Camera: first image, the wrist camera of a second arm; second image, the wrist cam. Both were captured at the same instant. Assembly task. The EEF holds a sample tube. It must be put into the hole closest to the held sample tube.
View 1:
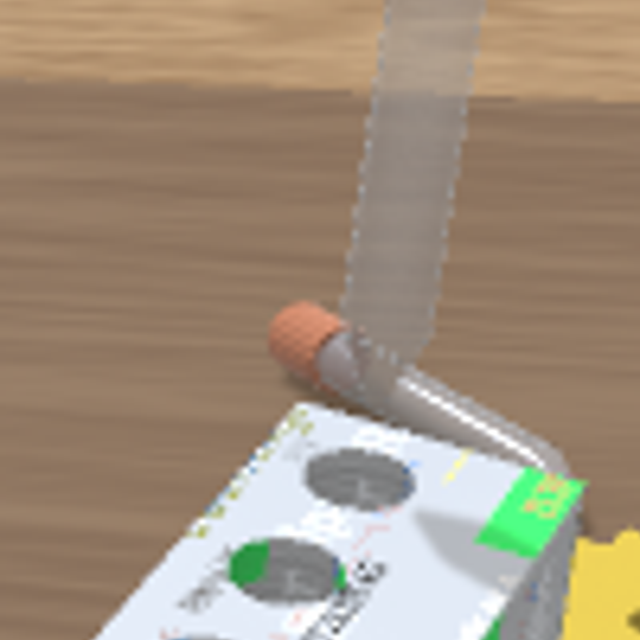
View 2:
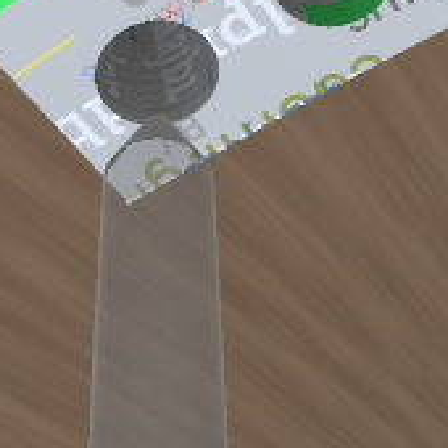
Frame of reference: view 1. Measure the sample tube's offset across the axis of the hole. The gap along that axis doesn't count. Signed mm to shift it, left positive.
0.7 mm

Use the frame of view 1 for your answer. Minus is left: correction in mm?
-0.7 mm

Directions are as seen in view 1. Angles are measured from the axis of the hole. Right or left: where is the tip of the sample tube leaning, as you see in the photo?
left

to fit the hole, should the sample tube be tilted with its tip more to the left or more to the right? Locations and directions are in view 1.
right

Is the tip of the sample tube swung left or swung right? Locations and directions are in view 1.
It's swung left.

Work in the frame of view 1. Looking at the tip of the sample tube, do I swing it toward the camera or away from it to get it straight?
Away

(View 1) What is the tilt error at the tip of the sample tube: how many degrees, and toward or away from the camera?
6° toward the camera
